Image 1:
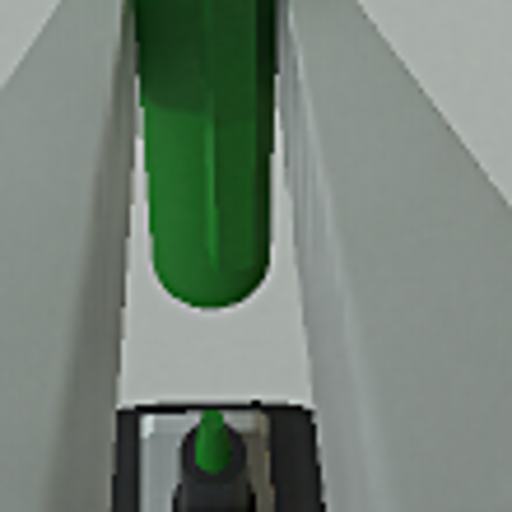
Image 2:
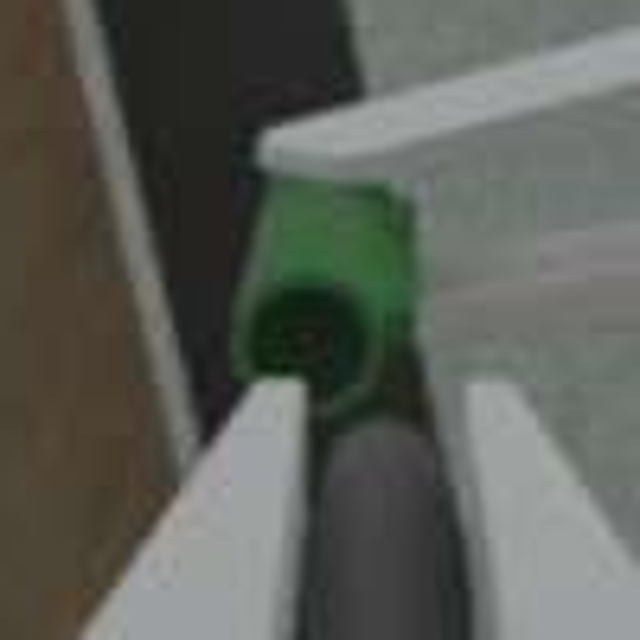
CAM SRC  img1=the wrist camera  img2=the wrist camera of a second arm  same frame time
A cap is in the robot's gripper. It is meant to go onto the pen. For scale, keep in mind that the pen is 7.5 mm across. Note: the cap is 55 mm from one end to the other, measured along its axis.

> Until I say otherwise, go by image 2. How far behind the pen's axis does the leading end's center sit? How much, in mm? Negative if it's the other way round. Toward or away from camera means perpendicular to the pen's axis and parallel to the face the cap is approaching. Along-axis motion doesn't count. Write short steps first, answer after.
Image 2: leading end at (307, 346), pen at (383, 438)
Image 1: leading end at (211, 255), pen at (212, 419)
Let g be the gap along the axis, d the offset away from image 2's camera, and s the offset to the right in image 2
s ≈ -5.2 mm
In image 2 it looks 6.3 mm out along the axis: 0.28 g - 0.96 d - 0.05 s = 6.3
In image 1 it looks 14.0 mm out along the axis: 0.39 g + 0.05 d - 0.92 s = 14.0
Solving: g = 23.6 mm, d = 0.6 mm
Answer: 0.6
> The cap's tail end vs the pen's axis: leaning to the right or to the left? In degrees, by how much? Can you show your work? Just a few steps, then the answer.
Leading end at (307, 346)
50 mm back along its center line: (327, 202)
If it were straight, that would be at (323, 202)
The difference has a component of 4.5 px to the right
At about 11.57 px/mm, that's 4.5 / 11.57 = 0.4 mm
Its tail end leans asin(0.4 / 50) = 0° that way
Answer: 0°
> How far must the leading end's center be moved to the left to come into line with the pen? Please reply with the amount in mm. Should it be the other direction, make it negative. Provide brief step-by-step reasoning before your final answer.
Leading end at (307, 346), pen at (383, 438)
Gap along the axis ≈ 23.4 mm
Pushed straight on, it lands at (296, 443)
Its miss has a component of 87.1 px to the left
Scale that way ≈ 16.7 px/mm
Offset = 87.1 / 16.7 = 5.2 mm
Answer: -5.2
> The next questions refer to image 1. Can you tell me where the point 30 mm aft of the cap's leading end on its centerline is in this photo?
(206, 74)
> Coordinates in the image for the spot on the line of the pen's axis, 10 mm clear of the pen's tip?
(210, 375)
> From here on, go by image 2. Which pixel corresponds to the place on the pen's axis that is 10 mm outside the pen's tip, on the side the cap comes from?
(383, 393)
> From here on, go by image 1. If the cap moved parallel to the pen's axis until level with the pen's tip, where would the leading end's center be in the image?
(214, 368)
